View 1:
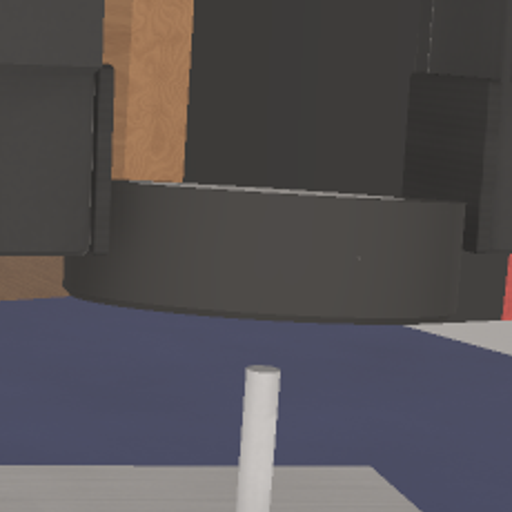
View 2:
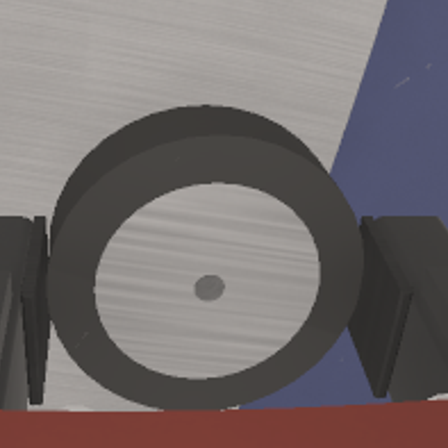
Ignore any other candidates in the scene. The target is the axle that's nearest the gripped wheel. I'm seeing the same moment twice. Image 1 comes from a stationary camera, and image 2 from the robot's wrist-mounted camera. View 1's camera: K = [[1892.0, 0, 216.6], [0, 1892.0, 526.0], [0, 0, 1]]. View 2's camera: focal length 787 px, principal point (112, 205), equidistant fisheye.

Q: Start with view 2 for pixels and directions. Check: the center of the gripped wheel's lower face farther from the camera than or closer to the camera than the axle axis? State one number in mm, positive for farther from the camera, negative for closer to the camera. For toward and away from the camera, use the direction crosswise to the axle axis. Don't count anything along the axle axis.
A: -1

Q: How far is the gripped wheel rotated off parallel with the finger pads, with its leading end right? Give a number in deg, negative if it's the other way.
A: -2

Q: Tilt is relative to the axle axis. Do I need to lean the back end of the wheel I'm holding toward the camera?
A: No.

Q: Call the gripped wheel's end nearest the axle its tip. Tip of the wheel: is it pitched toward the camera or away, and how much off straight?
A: Away, 5°

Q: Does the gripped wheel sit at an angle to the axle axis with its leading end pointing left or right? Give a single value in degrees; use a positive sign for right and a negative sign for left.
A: -3

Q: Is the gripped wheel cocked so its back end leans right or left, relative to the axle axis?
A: right
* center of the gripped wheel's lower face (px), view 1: (258, 304)
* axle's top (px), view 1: (263, 369)
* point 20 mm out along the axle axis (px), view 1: (276, 202)
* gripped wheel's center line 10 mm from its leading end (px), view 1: (264, 220)
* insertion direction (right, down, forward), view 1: [-0.07, 0.95, 0.29]
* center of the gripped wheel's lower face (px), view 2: (196, 243)
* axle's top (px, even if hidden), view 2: (198, 219)
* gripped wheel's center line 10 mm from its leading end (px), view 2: (205, 275)
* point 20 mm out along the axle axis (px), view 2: (211, 292)
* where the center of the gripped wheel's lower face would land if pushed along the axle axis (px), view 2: (192, 217)
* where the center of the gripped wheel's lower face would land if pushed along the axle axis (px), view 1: (254, 368)
